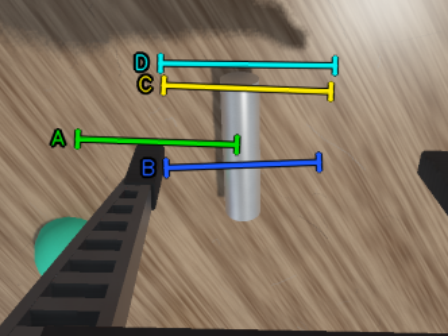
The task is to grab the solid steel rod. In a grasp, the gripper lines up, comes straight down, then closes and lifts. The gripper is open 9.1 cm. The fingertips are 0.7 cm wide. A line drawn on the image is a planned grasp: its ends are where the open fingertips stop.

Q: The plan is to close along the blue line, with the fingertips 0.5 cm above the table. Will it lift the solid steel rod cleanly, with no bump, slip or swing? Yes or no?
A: Yes
